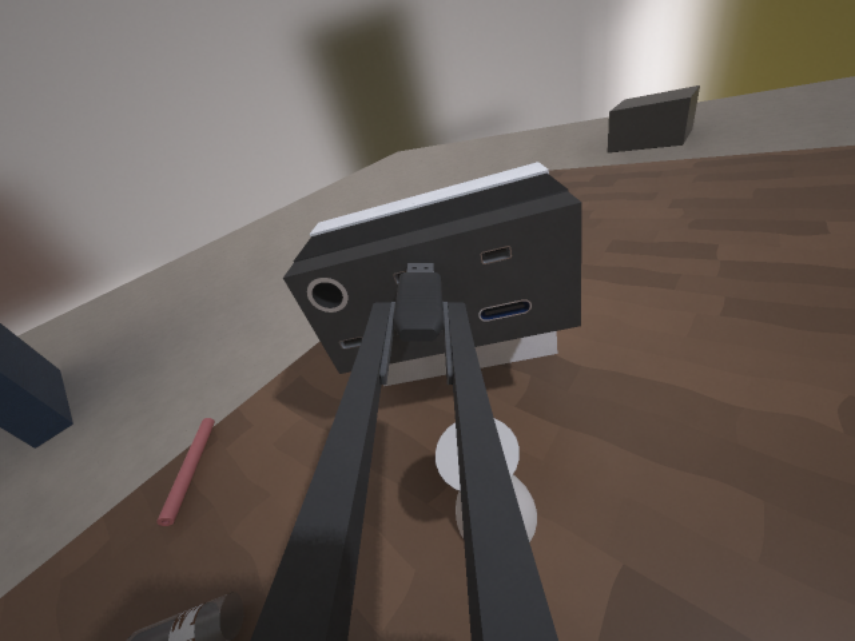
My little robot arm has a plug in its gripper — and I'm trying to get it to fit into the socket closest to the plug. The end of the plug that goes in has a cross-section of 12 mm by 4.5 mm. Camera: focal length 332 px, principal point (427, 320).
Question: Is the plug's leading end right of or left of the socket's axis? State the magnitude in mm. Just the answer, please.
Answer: Right, 5.4 mm
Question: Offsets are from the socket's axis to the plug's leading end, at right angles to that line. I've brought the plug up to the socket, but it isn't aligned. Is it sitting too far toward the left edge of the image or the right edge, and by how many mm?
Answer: The right edge, 5.4 mm
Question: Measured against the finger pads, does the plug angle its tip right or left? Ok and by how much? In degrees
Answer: 0°
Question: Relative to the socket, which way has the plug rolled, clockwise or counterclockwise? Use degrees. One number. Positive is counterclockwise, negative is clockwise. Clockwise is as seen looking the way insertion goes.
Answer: -15
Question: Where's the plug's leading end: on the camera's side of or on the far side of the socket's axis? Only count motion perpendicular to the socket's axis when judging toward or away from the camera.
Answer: Camera's side
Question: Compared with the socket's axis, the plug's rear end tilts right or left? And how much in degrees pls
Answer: 0°
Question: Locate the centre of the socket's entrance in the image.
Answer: (408, 276)
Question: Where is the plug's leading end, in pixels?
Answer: (420, 266)
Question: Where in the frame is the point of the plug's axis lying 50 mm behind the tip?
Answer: (418, 333)
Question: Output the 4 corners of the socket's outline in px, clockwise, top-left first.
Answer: (394, 274), (419, 268), (422, 277), (397, 283)
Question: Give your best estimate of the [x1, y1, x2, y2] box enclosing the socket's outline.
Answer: [394, 268, 422, 283]
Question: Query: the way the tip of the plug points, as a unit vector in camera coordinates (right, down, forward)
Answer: [0.00, -0.59, 0.81]
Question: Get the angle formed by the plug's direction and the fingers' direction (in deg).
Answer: 0°
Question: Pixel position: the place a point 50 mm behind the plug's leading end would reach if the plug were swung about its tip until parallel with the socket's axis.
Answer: (418, 333)
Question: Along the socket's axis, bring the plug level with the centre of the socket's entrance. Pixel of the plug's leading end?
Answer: (420, 265)
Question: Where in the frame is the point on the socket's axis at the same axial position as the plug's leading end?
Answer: (408, 277)
